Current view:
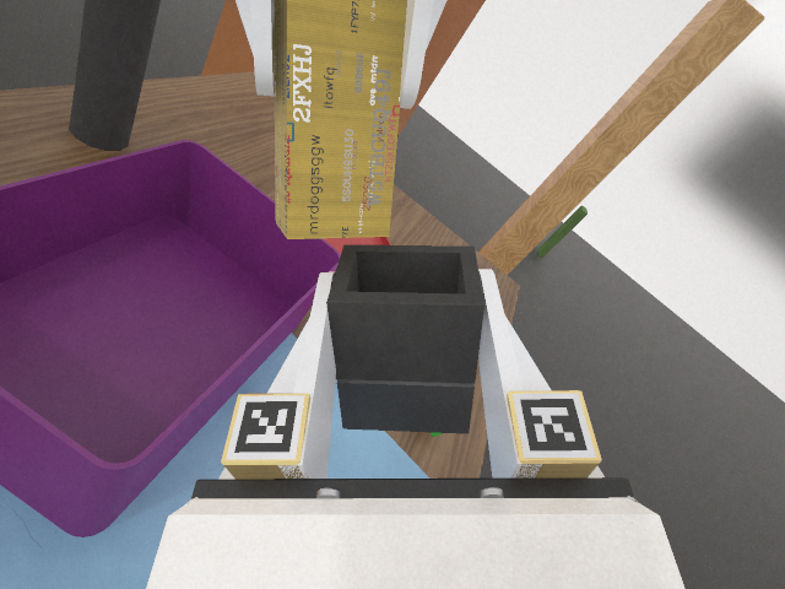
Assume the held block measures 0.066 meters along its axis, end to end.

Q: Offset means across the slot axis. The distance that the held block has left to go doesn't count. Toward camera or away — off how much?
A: 8.1 mm away from the camera.
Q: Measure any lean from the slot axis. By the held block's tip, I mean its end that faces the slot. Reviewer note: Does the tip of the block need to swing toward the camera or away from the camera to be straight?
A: The tip needs to swing 13° away from the camera.
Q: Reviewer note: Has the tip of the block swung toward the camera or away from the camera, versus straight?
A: The tip has swung 13° toward the camera.
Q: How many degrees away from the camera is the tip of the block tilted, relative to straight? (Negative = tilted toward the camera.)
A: -13°
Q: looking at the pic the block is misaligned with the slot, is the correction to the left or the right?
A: to the right
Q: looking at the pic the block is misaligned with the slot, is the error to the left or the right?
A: to the left
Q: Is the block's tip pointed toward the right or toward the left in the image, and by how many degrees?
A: Toward the left, 7°
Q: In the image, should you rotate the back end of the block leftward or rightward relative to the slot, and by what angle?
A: Leftward, 7°
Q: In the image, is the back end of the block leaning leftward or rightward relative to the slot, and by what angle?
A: Rightward, 7°
